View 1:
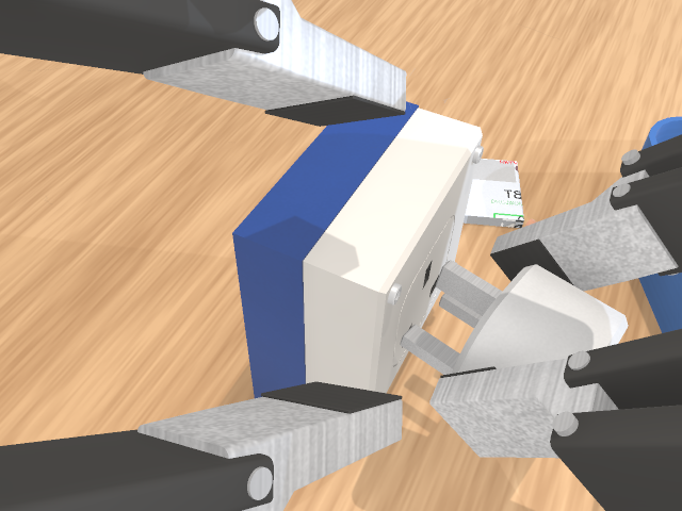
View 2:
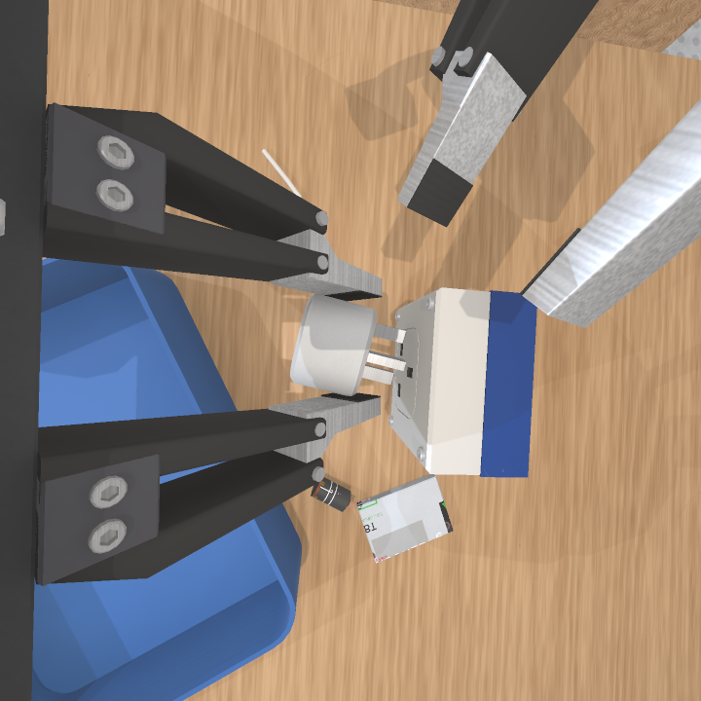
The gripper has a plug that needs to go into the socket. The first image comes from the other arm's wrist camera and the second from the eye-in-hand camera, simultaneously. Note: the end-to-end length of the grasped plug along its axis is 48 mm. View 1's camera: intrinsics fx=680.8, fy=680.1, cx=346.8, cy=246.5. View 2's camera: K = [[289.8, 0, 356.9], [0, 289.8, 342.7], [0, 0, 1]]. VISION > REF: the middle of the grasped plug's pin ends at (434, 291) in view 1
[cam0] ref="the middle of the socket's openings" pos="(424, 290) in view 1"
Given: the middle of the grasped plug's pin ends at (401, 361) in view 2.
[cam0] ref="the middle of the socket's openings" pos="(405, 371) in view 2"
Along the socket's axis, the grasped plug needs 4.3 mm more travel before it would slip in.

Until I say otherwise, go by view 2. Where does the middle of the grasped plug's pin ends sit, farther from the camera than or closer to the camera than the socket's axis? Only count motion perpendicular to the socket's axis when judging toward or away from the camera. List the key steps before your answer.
View 2: leading end at (401, 361), socket at (405, 371)
View 1: leading end at (434, 291), socket at (424, 290)
Let g be the gap along the axis, d the offset away from view 2's camera, and s the offset downward in view 2
s ≈ -4.6 mm
In view 2 it looks 1.9 mm out along the axis: 0.96 g + 0.28 d = 1.9
In view 1 it looks -0.9 mm across the axis (down is positive): 0.59 d - 0.81 s = -0.9
Solving: g = 4.3 mm, d = -7.8 mm
Answer: closer
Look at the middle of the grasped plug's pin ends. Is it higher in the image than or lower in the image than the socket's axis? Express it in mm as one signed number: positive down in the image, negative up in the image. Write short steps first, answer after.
Leading end at (401, 361), socket at (405, 371)
Gap along the axis ≈ 4.3 mm
Pushed straight in, it lands at (410, 362)
Its miss has a component of 9.3 px up in the image
Scale that way ≈ 2.04 px/mm
Offset = 9.3 / 2.04 = 4.6 mm
Answer: -4.6
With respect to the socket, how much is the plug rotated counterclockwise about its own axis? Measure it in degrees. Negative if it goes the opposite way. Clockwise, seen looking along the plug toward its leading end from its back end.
-10
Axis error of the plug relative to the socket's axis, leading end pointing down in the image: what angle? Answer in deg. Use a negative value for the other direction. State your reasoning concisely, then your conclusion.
Leading end at (401, 361)
30 mm back along its center line: (340, 346)
If it were straight, that would be at (338, 357)
The difference has a component of 12.1 px up in the image
At about 2.14 px/mm, that's 12.1 / 2.14 = 5.7 mm
Its back end leans asin(5.7 / 30) = 11° that way, so its leading end points down in the image
Answer: +11
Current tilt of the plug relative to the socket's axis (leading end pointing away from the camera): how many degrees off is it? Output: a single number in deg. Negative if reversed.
-3
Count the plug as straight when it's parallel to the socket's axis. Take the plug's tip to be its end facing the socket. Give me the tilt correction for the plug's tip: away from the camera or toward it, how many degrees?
Away from the camera, 3°
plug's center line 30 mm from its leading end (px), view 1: (527, 349)
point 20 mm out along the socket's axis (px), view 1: (487, 316)
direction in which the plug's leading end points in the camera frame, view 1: [-0.79, -0.50, 0.35]
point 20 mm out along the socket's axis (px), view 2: (366, 369)
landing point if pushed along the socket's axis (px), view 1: (420, 286)
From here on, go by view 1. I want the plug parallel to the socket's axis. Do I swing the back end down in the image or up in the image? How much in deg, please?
up, 10°
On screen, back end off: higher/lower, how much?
Lower, 10°
